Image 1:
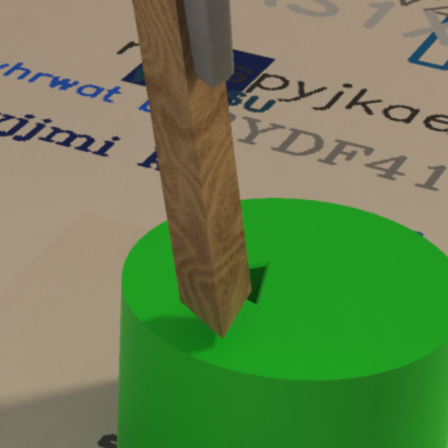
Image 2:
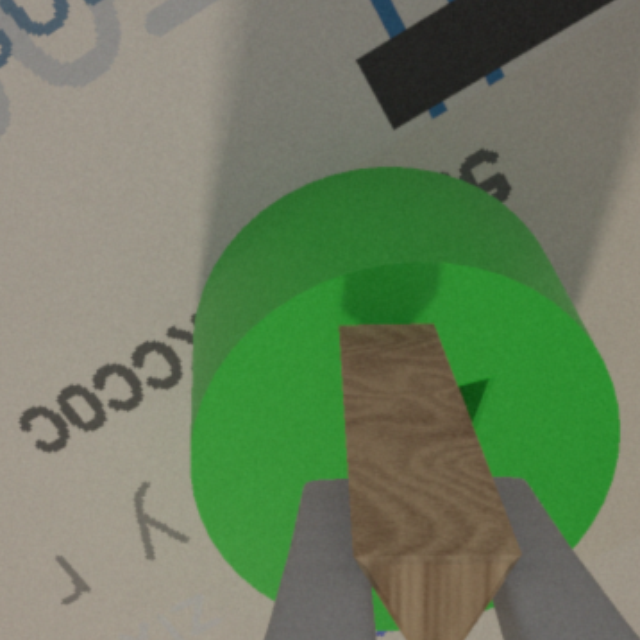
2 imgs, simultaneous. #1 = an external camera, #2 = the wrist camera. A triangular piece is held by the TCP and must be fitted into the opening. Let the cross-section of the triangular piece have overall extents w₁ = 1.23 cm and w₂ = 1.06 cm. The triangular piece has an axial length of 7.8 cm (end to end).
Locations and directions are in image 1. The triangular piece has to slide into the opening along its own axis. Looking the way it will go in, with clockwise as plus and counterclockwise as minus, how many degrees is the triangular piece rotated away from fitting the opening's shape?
+15°
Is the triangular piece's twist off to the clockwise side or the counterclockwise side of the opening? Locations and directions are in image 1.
clockwise
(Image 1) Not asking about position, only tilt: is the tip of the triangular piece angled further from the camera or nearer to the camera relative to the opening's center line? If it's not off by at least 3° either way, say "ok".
further
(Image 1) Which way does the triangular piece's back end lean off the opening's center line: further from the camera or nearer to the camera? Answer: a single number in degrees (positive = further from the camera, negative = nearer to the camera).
-12
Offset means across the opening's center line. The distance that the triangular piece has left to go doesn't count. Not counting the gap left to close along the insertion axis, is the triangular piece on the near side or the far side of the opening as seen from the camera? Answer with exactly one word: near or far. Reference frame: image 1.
near
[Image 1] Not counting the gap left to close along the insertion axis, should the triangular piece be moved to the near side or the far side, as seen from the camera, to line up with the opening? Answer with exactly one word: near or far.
far
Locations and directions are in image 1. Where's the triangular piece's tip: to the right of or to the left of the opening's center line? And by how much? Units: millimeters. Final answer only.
3.3 mm left
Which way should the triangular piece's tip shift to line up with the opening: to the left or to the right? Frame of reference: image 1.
right
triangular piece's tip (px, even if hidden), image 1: [218, 312]
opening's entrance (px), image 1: [240, 279]
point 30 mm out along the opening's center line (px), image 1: [249, 127]
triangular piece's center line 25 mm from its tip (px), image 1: [202, 200]
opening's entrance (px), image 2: [448, 416]
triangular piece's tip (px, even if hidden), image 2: [385, 350]
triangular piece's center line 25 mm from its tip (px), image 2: [396, 403]
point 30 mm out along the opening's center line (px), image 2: [487, 544]
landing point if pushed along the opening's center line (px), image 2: [384, 343]
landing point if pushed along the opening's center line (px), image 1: [217, 322]
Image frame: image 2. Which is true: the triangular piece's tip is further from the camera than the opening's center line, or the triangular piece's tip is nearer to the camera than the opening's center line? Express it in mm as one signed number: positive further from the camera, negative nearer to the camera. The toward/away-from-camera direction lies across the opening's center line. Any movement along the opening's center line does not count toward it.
-13.6
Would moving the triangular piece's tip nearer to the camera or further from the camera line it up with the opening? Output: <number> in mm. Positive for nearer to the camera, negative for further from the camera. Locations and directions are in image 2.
-13.6
